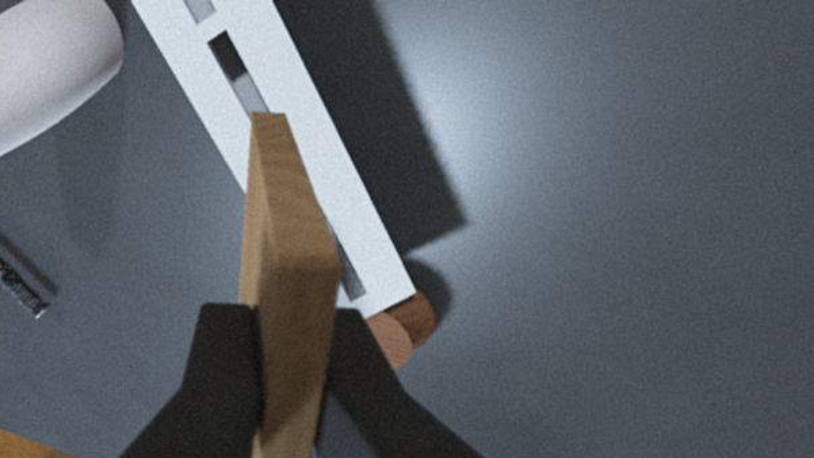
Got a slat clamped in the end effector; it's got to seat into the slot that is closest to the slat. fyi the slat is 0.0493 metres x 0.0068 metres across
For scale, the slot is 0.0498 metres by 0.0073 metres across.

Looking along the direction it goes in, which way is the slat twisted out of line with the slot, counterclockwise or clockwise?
It's twisted 34° clockwise out of line.
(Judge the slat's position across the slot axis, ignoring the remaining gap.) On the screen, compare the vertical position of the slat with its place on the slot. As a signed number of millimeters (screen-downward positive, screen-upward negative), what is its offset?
+11.7 mm
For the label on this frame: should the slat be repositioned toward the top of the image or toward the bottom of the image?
Top
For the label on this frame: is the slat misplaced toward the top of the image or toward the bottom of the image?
Bottom
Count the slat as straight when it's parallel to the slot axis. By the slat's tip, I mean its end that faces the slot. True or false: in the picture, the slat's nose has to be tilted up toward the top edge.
False
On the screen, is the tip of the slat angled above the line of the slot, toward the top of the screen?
Yes
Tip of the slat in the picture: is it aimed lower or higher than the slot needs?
higher
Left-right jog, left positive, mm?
-3.5 mm
